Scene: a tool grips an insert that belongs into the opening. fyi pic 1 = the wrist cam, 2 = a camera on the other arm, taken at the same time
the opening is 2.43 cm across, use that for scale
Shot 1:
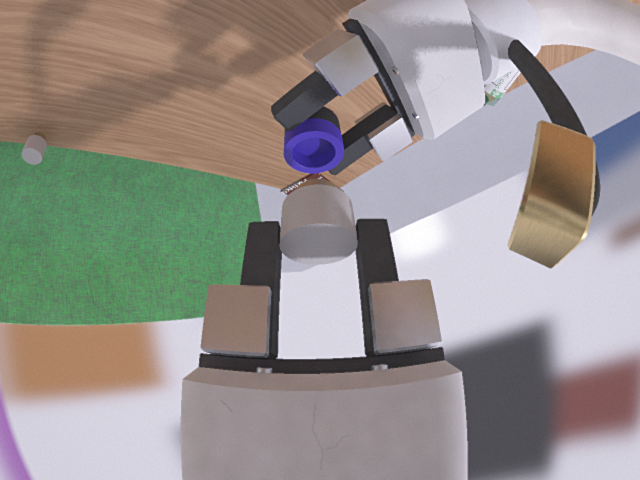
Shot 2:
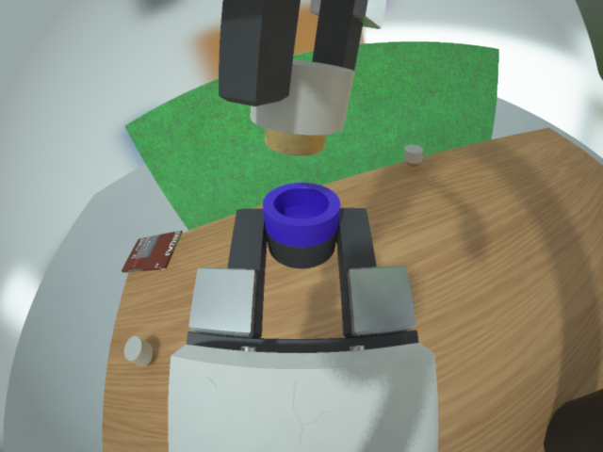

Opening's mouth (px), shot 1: (313, 154)
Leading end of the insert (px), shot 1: (316, 194)
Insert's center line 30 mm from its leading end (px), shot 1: (318, 244)
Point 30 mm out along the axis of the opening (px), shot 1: (316, 197)
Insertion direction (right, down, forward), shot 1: [-0.06, -0.90, 0.43]
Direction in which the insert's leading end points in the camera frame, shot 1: [-0.04, -0.84, 0.54]
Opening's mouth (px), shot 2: (301, 201)
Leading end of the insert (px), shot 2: (294, 143)
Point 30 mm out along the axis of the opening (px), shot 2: (301, 135)
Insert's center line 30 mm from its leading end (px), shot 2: (303, 66)
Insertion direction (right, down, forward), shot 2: [0.01, 0.77, 0.64]
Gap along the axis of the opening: 26 mm
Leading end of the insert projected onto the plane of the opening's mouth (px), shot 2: (295, 199)
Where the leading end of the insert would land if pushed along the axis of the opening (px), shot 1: (314, 157)
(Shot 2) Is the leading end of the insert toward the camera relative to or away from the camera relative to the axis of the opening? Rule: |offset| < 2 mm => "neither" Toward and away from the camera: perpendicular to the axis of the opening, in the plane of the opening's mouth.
neither
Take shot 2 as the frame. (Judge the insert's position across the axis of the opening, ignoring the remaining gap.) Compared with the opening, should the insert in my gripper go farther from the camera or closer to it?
It should go closer to the camera.
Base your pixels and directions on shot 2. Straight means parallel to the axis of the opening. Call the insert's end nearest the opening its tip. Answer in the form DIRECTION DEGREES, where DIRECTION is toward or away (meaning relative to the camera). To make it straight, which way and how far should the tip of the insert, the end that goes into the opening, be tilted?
toward 3.1
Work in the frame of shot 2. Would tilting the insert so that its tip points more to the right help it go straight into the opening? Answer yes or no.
yes
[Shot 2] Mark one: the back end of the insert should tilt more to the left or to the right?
left
